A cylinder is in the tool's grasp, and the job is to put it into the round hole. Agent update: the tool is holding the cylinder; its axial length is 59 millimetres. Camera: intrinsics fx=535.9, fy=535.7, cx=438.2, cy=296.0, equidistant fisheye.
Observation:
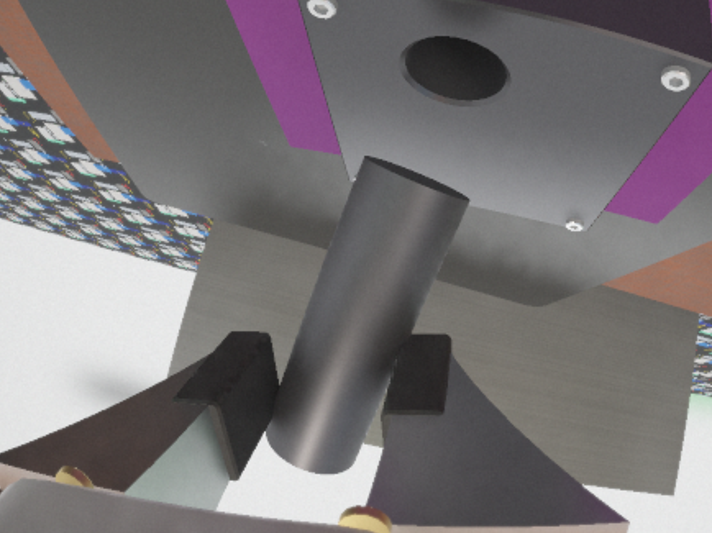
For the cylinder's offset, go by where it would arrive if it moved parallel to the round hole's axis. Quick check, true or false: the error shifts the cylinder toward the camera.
True

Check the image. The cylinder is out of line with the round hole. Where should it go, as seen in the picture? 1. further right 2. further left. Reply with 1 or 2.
1

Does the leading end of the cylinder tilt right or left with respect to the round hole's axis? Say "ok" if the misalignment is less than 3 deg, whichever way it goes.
right

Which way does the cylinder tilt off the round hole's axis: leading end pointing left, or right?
right

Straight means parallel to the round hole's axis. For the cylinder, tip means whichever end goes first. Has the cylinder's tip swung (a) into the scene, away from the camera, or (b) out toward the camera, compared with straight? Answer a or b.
b

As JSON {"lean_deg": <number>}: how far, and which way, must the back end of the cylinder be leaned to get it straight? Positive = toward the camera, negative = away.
{"lean_deg": 30}
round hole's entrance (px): (454, 74)
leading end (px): (417, 177)
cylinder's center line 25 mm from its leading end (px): (366, 301)
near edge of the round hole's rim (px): (463, 42)
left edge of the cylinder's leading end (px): (364, 155)
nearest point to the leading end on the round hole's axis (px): (426, 182)
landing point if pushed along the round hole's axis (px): (446, 68)
